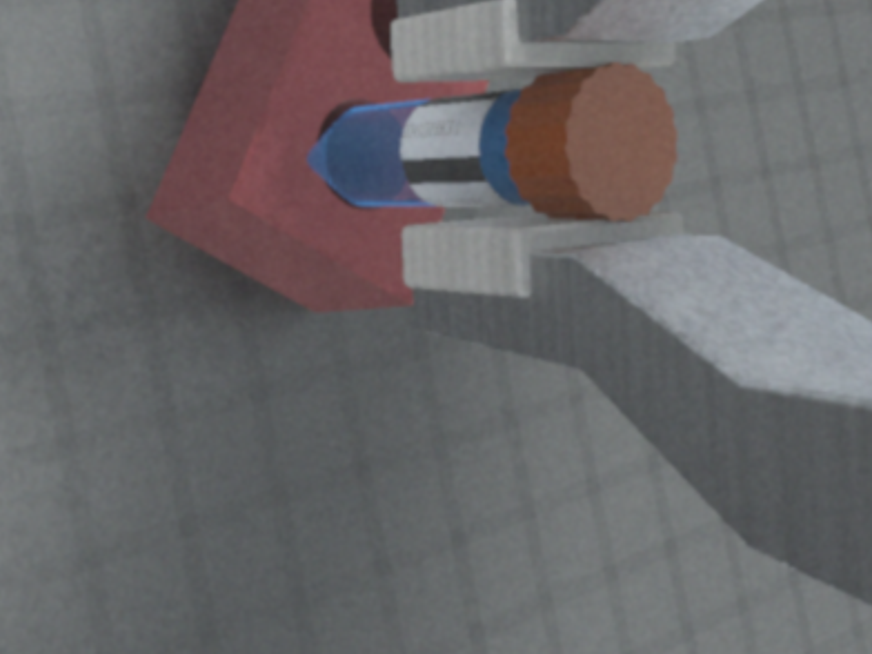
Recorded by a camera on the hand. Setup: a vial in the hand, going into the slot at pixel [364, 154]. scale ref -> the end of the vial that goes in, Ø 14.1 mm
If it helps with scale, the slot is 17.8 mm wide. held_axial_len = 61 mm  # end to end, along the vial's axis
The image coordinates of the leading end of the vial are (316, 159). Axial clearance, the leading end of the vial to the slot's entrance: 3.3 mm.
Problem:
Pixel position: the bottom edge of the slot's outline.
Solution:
(377, 209)
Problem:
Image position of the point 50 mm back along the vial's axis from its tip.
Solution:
(554, 145)
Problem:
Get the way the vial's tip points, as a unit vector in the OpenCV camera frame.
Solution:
[-0.53, 0.01, 0.85]
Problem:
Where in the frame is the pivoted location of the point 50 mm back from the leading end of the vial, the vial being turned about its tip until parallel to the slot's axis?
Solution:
(550, 99)
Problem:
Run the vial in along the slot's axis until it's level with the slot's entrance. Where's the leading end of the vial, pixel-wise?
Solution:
(305, 162)
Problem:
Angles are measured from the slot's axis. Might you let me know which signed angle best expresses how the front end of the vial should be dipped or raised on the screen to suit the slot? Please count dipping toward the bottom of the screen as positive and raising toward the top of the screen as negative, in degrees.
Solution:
+6°
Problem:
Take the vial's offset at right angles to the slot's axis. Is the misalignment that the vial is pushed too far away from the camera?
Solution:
No
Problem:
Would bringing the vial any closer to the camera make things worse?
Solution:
Yes
